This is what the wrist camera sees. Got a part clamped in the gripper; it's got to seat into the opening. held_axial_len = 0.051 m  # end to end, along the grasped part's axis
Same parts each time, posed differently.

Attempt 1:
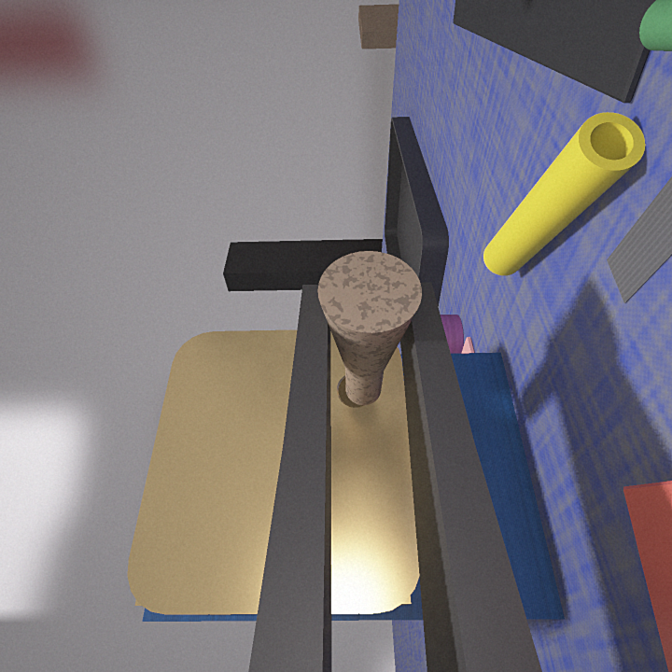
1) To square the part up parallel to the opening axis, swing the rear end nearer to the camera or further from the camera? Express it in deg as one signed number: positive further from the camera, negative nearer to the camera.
0

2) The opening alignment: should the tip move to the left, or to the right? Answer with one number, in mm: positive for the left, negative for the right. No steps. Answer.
2
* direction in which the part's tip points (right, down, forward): [0.03, 0.54, 0.84]
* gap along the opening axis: 6 mm

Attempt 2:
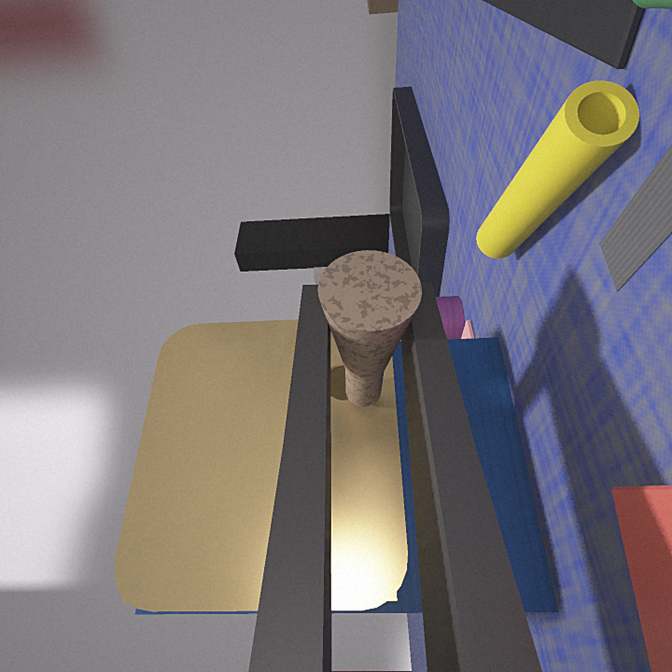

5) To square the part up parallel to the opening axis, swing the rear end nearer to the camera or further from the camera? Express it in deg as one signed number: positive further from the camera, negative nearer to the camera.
-4

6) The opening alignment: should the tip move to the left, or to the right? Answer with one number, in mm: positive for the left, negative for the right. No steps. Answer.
6
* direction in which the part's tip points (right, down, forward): [0.03, 0.55, 0.83]
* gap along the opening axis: 2 mm

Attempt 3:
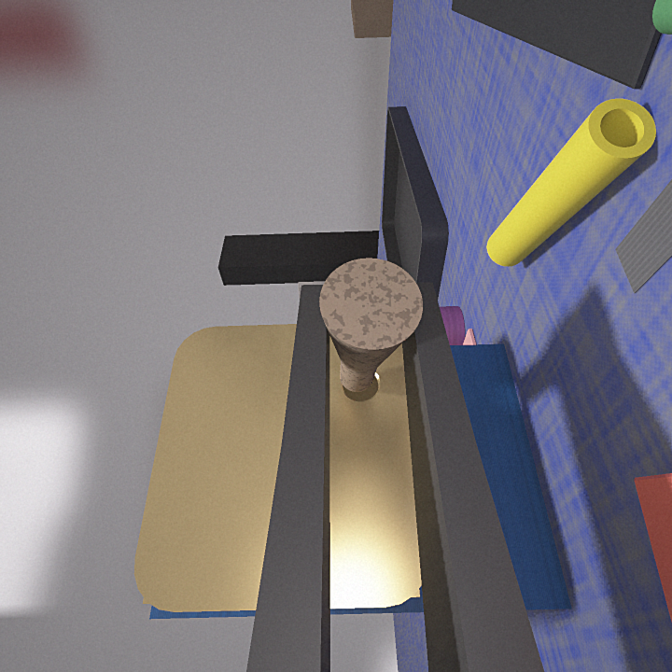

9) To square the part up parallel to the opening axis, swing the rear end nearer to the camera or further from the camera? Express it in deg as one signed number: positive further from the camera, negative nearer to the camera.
7

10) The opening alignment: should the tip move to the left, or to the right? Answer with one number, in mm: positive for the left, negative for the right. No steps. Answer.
-1
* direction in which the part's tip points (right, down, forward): [-0.02, 0.40, 0.91]
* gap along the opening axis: 4 mm

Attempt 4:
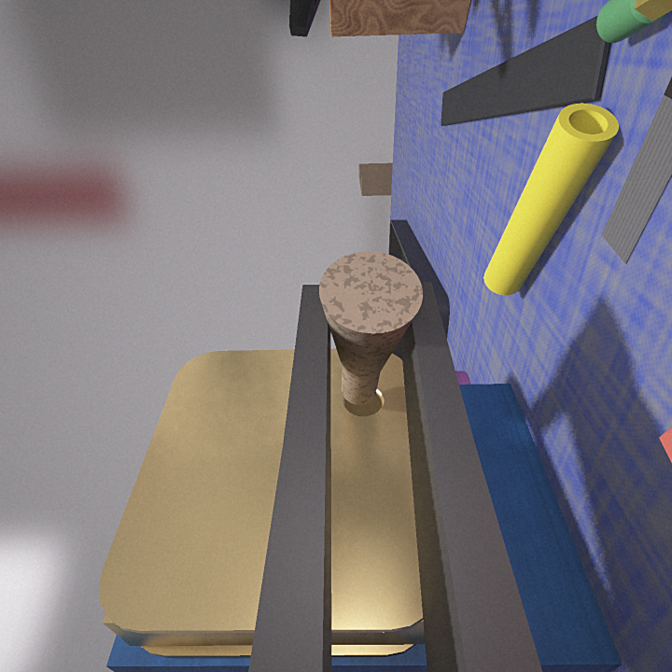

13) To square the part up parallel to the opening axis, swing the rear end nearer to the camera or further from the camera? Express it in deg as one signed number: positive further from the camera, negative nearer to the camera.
16

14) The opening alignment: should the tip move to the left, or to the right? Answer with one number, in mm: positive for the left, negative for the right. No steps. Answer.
-2
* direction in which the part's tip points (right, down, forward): [-0.01, 0.53, 0.85]
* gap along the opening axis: 3 mm

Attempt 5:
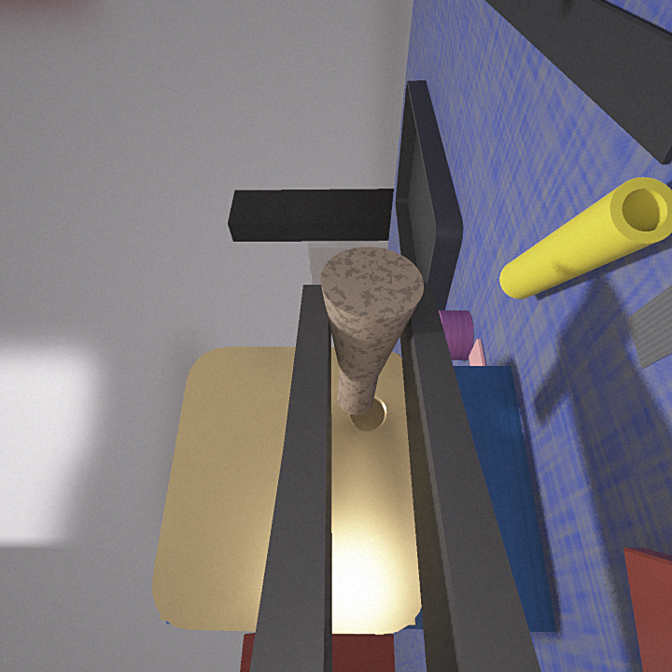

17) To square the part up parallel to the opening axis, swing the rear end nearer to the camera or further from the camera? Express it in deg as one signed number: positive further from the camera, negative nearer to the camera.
-13

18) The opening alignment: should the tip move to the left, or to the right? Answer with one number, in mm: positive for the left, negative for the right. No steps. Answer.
-4
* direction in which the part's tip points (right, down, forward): [-0.04, 0.63, 0.78]
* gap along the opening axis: 15 mm

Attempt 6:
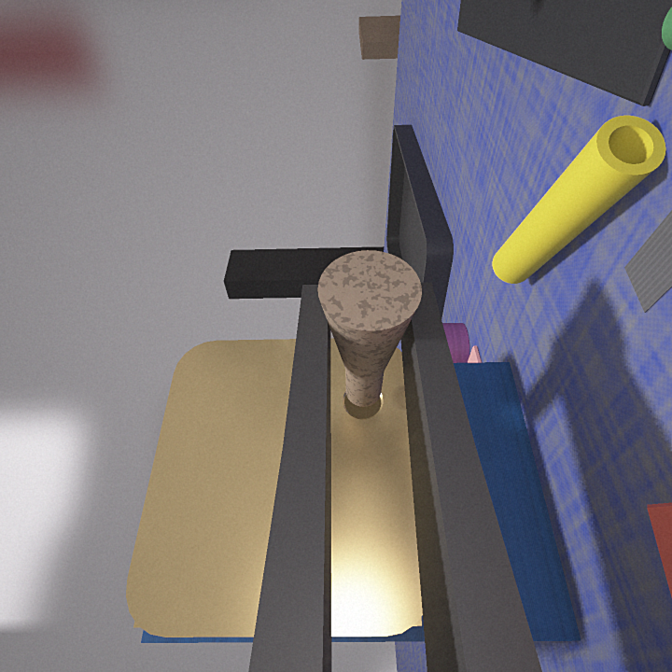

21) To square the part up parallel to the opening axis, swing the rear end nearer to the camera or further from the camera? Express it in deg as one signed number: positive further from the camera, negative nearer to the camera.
0

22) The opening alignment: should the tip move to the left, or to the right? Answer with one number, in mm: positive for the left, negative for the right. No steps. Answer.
0
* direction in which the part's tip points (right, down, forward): [0.03, 0.55, 0.83]
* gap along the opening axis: 5 mm

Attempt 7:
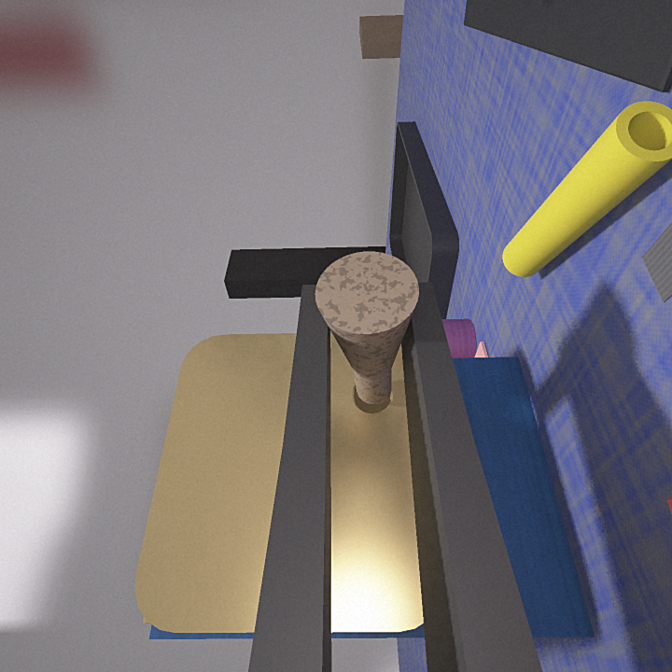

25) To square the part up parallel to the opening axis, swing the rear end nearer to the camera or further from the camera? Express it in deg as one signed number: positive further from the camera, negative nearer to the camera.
2

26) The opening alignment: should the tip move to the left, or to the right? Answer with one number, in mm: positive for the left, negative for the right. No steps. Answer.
0
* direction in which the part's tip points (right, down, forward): [0.11, 0.53, 0.84]
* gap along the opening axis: 3 mm

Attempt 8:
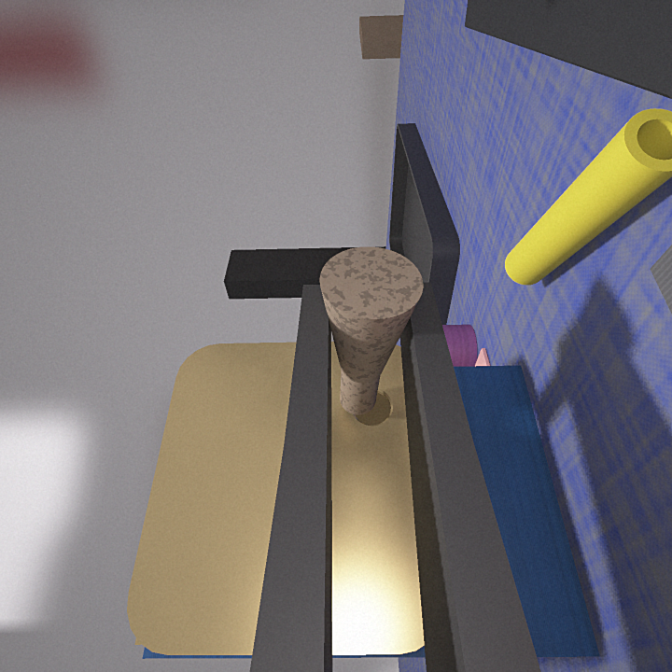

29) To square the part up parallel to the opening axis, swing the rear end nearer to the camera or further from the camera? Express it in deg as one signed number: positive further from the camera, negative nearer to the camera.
-6

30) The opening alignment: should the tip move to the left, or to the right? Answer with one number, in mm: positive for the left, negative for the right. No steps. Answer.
-4
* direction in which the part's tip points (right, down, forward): [-0.02, 0.63, 0.78]
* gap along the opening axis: 3 mm
